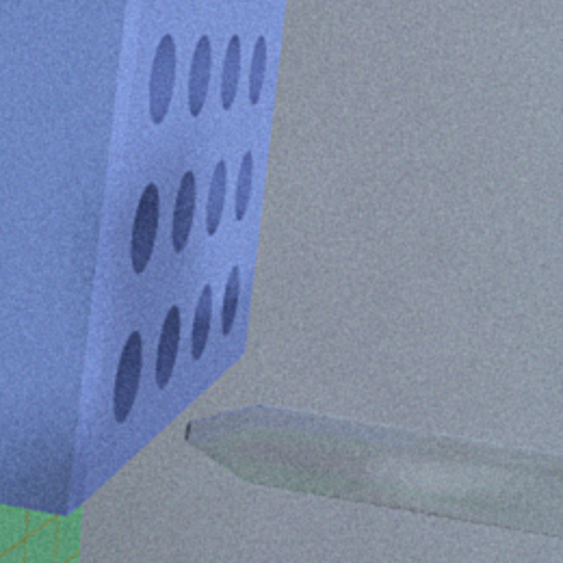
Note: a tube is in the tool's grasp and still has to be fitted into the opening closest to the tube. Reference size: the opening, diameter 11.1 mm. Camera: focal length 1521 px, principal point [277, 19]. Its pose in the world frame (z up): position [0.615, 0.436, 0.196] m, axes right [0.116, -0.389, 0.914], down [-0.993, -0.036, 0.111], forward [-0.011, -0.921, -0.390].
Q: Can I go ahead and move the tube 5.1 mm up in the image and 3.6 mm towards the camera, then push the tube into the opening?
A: Yes. It's already straight, so go ahead.
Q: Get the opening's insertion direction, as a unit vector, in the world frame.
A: [0.00, 0.20, -0.98]
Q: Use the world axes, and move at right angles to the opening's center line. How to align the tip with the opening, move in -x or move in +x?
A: +x
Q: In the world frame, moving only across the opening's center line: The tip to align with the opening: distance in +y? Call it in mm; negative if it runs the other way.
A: 2.1
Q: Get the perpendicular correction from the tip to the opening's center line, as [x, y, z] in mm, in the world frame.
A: [5.9, 2.1, 0.4]
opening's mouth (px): [128, 376]
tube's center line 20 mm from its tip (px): [349, 459]
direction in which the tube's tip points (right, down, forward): [-0.97, -0.11, 0.20]
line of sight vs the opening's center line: 75°
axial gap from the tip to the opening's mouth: 7.6 mm
